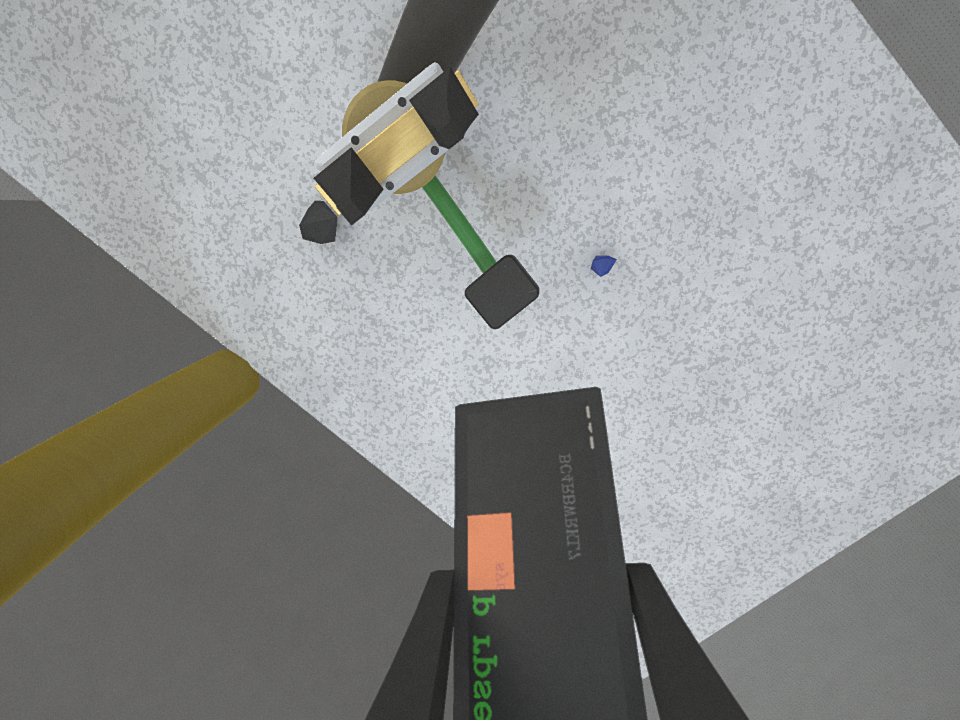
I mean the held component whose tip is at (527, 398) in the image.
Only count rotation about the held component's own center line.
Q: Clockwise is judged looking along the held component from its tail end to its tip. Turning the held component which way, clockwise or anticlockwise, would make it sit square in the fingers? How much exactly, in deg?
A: 10 deg clockwise
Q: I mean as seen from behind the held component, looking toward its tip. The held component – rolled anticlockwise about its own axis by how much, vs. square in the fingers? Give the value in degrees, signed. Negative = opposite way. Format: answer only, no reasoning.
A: 10
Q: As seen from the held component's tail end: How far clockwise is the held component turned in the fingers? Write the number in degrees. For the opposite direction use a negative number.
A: -10
